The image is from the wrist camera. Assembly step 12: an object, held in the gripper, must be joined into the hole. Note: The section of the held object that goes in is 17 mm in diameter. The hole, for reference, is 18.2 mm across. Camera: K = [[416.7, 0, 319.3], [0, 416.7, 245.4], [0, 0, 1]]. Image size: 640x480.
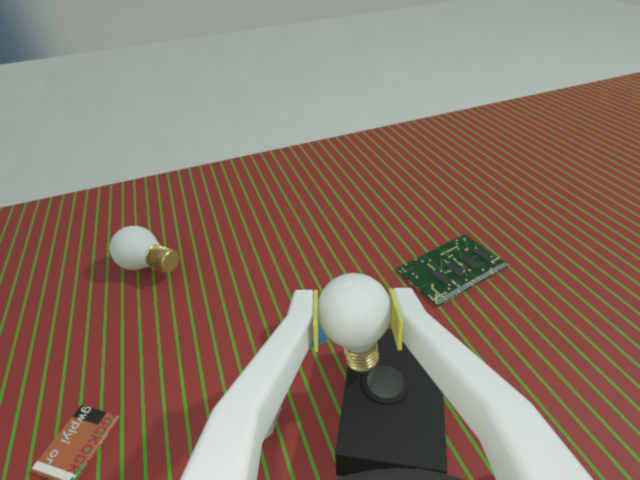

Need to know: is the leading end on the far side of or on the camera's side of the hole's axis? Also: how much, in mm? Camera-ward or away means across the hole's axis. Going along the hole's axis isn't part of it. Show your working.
Leading end at [362, 358], hole at [385, 381]
Gap along the axis ≈ 7.7 mm
Pushed straight in, it lands at [362, 366]
Its miss has a component of 12.1 px away from the camera
Scale that way ≈ 1.71 px/mm
Offset = 12.1 / 1.71 = 7.1 mm
=> far side, 7.1 mm

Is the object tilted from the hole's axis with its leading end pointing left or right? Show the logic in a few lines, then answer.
Leading end at [362, 358]
50 mm back along its center line: [350, 290]
If it were straight, that would be at [363, 288]
The difference has a component of 13.1 px left
At about 2.34 px/mm, that's 13.1 / 2.34 = 5.6 mm
Its back end leans asin(5.6 / 50) = 6° that way, so its leading end points right
=> right

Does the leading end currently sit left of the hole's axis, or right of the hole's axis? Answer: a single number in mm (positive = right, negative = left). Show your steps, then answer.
Leading end at [362, 358], hole at [385, 381]
Gap along the axis ≈ 7.7 mm
Pushed straight in, it lands at [362, 366]
Its miss has a component of 24.2 px left
Scale that way ≈ 1.98 px/mm
Offset = 24.2 / 1.98 = 12.2 mm
=> -12.2

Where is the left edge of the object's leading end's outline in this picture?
[347, 357]

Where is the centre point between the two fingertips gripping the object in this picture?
[353, 302]

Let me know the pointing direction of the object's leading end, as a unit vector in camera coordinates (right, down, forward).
[0.17, 0.75, 0.64]

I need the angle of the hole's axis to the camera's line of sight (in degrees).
32 degrees

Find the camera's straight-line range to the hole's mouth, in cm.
22.2 cm

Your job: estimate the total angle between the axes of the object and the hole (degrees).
7 degrees
